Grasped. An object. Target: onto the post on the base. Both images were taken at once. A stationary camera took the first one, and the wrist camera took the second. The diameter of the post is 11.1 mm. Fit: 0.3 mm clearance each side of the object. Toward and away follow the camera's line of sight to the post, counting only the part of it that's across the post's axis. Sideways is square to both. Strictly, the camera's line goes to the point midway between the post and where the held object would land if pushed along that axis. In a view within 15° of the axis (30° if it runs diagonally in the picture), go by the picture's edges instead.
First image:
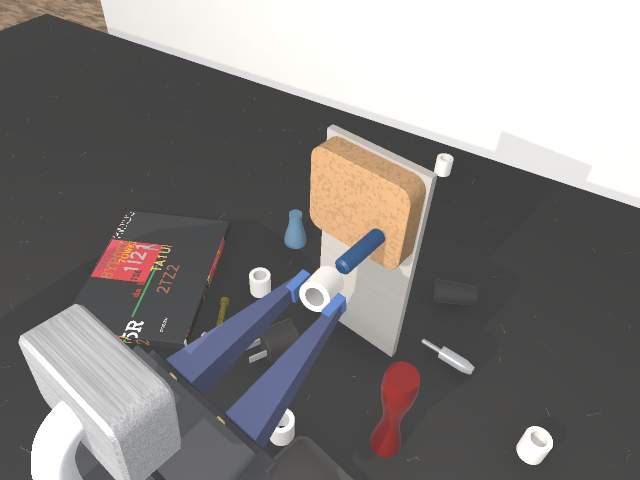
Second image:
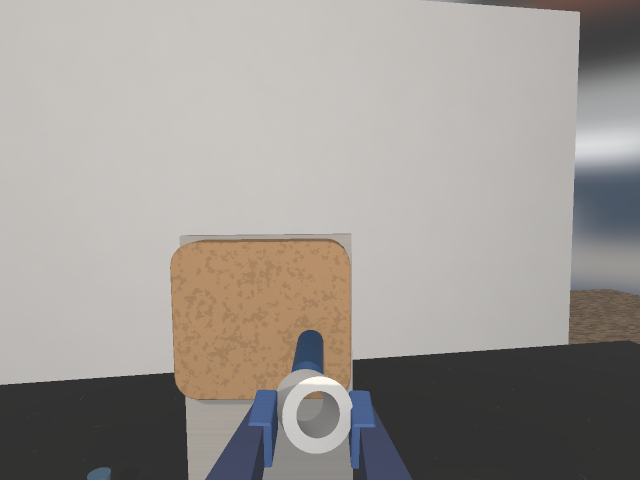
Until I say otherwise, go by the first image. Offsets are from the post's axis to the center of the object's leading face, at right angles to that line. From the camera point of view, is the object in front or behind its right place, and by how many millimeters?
Behind, 2.4 mm

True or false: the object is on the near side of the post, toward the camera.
False

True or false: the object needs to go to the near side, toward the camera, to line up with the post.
True

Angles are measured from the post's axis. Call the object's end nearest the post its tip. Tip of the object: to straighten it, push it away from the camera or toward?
Toward

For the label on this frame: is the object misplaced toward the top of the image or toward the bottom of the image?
Bottom

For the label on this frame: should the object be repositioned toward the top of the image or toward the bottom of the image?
Top
